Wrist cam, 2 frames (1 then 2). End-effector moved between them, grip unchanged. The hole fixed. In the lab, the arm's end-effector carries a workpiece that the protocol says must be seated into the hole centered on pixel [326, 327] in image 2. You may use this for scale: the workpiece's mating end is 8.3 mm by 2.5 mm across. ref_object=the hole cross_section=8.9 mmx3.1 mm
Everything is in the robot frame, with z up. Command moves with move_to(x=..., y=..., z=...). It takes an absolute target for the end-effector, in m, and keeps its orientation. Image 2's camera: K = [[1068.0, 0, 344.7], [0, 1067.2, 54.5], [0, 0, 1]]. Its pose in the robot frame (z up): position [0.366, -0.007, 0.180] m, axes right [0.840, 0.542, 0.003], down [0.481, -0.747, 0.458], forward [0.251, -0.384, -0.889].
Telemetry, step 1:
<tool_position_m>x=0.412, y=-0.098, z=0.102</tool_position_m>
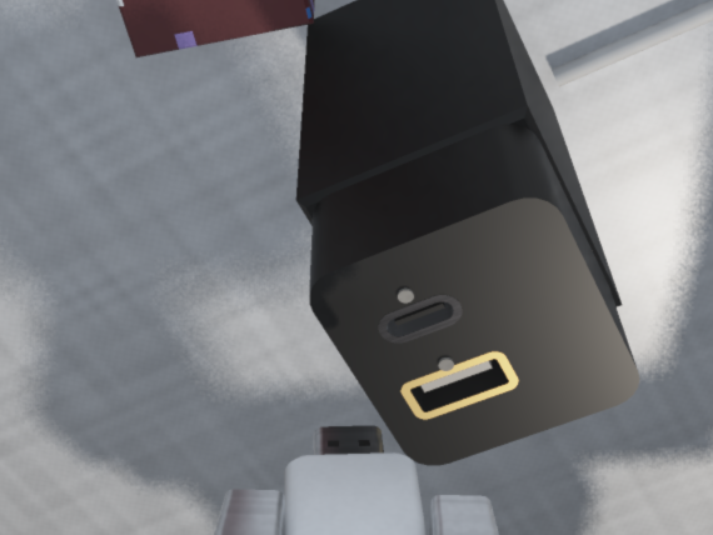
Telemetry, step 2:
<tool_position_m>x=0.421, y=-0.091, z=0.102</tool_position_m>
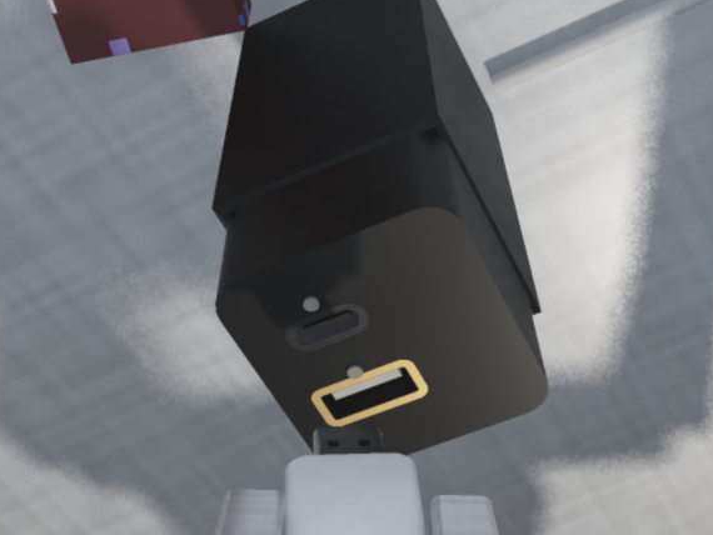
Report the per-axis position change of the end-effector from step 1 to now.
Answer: x=0.009, y=0.007, z=0.000
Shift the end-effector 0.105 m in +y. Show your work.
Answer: Now at x=0.421, y=-0.091, z=0.102
Move by x=0.000, y=0.105, z=0.000
x: 0.421 + 0.000 = 0.421
y: -0.091 + 0.105 = 0.014
z: 0.102 + 0.000 = 0.102
Final answer: move_to(x=0.421, y=0.014, z=0.102)
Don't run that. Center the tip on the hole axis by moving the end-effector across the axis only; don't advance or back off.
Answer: move_to(x=0.415, y=-0.086, z=0.102)
